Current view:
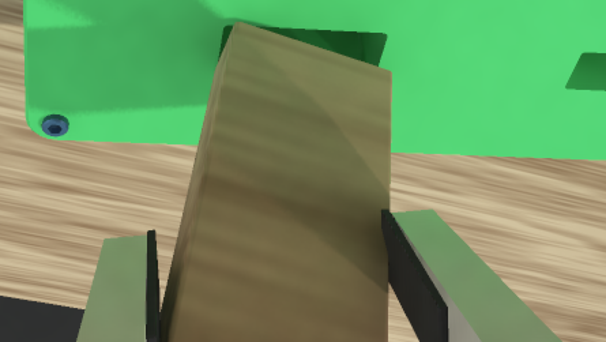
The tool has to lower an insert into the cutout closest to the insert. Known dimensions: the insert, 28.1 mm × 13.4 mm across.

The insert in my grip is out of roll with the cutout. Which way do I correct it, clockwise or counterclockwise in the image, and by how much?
Counterclockwise, by 9.7°.
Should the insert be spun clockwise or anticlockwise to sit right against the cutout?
anticlockwise
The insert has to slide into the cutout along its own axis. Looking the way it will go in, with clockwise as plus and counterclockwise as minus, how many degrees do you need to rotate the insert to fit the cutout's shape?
-9.7°
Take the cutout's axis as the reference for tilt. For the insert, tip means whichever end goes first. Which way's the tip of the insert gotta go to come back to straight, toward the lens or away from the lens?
Toward
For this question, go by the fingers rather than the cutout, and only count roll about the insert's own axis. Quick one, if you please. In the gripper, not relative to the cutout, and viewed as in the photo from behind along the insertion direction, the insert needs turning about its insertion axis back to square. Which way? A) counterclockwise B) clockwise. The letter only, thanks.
A
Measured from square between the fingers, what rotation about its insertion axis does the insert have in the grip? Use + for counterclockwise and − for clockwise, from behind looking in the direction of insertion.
-17.3°
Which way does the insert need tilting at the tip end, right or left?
Left
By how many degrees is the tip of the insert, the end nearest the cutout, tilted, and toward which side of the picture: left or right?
11.0° to the right
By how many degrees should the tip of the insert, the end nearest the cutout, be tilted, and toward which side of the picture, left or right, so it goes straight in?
11.0° to the left
